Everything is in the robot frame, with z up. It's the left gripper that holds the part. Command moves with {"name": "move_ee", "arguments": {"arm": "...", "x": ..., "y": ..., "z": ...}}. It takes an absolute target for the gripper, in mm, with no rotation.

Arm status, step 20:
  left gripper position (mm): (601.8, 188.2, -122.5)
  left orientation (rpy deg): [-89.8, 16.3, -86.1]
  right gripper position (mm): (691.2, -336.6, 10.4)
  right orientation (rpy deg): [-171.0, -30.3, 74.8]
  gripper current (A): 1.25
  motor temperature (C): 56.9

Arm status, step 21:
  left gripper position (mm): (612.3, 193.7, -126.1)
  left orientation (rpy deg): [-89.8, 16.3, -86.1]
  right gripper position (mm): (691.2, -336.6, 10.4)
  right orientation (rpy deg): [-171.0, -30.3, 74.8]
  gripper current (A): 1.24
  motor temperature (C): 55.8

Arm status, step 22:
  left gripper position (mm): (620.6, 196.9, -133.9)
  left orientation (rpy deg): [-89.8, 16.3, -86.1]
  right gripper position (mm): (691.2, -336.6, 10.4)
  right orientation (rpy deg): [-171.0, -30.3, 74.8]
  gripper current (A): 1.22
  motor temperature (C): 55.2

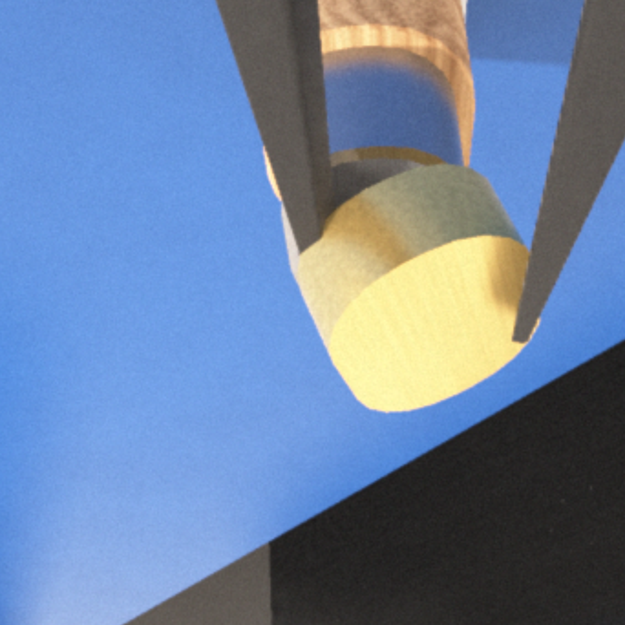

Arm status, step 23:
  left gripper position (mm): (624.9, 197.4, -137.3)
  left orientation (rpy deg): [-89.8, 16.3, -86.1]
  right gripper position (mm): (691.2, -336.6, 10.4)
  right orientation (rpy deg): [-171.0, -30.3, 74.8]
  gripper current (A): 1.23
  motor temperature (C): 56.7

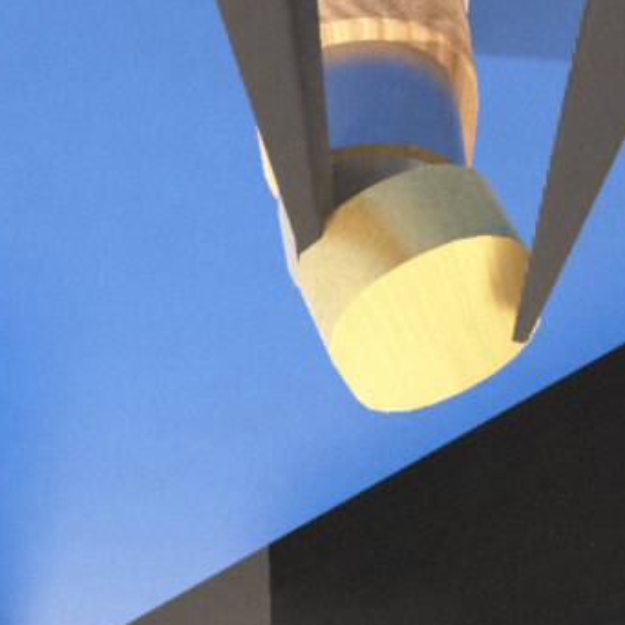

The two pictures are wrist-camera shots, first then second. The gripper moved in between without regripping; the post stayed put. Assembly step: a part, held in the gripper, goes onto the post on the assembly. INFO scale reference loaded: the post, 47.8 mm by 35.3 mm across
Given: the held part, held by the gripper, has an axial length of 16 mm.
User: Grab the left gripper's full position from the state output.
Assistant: (624.9, 197.4, -137.3)
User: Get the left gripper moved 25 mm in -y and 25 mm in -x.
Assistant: {"name": "move_ee", "arguments": {"arm": "left", "x": 599.9, "y": 172.4, "z": -137.3}}
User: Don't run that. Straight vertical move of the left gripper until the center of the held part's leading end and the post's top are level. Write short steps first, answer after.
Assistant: Now at (624.9, 197.4, -137.3)
Move by (0.0, 0.0, -6.8)
x: 624.9 + 0.0 = 624.9
y: 197.4 + 0.0 = 197.4
z: -137.3 - 6.8 = -144.1
So: {"name": "move_ee", "arguments": {"arm": "left", "x": 624.9, "y": 197.4, "z": -144.1}}
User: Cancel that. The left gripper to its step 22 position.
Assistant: {"name": "move_ee", "arguments": {"arm": "left", "x": 620.6, "y": 196.9, "z": -133.9}}
